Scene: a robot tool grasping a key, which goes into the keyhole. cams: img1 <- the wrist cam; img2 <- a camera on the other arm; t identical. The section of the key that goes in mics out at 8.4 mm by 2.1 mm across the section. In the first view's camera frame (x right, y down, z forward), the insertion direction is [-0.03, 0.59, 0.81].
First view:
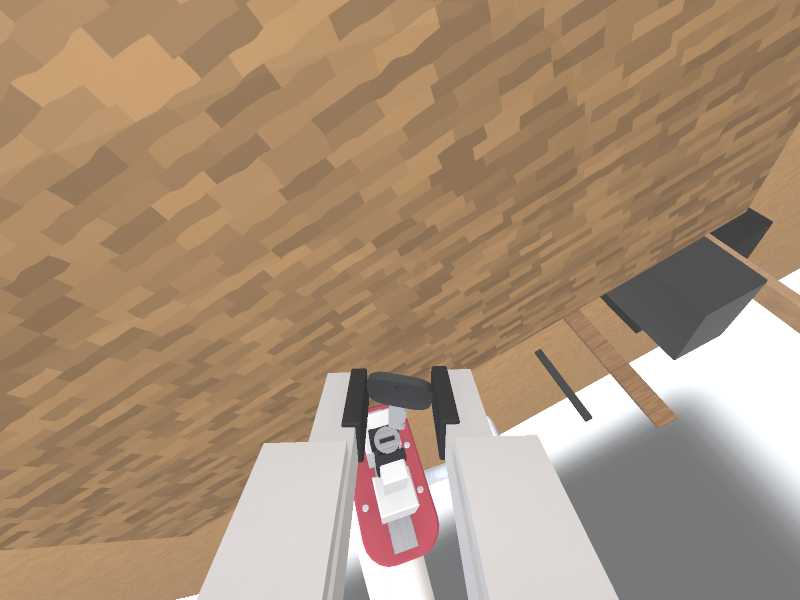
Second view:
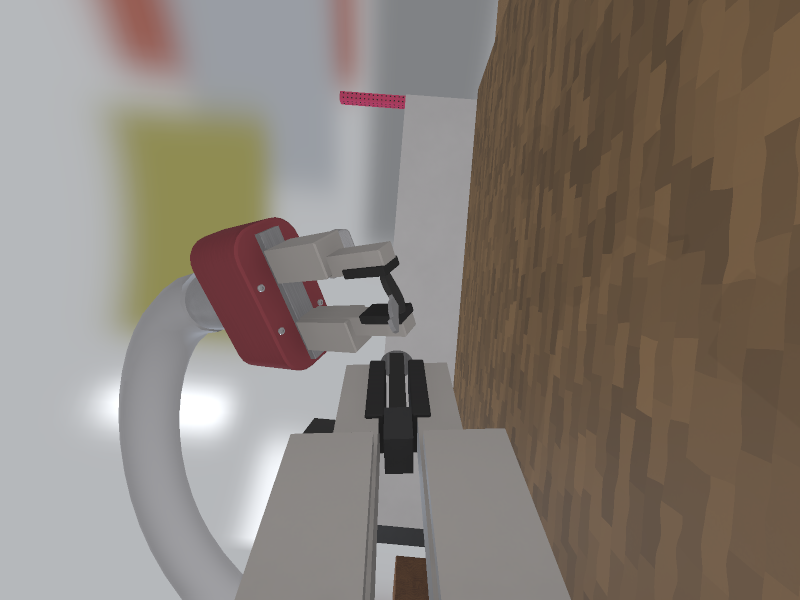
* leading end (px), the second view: (393, 329)

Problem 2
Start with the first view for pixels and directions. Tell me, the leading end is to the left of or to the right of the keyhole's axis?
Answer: right
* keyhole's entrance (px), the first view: (387, 439)
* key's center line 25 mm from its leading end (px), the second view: (393, 306)
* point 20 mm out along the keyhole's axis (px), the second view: (396, 340)
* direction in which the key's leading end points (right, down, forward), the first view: [-0.03, 0.59, 0.81]

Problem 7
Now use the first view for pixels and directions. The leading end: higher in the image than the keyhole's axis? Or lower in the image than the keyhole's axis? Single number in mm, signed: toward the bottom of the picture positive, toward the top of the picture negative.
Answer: -0.2
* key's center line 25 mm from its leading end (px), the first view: (398, 410)

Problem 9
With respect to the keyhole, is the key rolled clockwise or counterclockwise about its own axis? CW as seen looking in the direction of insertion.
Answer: clockwise
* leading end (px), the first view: (397, 427)
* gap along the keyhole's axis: 22.0 mm
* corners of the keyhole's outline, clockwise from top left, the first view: (379, 439), (394, 435), (395, 439), (380, 444)
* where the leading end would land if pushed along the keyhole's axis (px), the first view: (396, 439)
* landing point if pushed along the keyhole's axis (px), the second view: (393, 354)
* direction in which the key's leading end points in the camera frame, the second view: [0.02, 0.42, -0.91]
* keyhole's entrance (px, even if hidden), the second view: (396, 364)

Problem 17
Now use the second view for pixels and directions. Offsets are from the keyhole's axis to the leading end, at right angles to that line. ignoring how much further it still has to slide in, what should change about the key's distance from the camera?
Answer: make it farther

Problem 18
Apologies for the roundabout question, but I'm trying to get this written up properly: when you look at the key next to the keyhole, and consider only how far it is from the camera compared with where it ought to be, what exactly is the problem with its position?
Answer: It's too close to the camera

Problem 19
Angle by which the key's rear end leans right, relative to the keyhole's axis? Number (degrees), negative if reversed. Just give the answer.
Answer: 0.0
